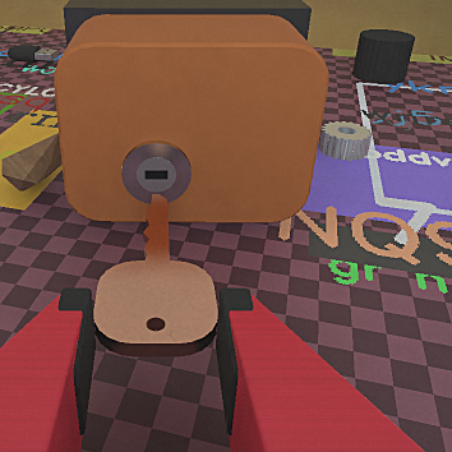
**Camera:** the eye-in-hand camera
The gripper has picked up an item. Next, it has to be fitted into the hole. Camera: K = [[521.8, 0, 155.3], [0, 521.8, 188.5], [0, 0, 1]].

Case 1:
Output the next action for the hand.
It's lined up and straight, so slide it straight in.
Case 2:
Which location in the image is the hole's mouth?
(156, 174)
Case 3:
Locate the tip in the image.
(155, 198)
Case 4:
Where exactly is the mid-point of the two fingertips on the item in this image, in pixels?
(155, 318)
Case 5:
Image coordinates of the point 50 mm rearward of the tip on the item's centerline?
(155, 317)
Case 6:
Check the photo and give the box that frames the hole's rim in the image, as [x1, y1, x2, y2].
[144, 170, 168, 179]
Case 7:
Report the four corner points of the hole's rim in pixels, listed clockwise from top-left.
(144, 170), (168, 170), (167, 179), (144, 179)
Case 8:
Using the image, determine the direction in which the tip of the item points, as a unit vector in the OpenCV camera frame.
[0.00, -0.50, 0.86]
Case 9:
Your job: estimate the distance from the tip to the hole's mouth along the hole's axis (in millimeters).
14.5 mm
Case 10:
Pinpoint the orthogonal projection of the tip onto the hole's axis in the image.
(155, 198)
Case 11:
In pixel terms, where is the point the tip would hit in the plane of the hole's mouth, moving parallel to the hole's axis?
(156, 174)
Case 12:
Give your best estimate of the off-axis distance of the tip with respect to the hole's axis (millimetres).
0.0 mm
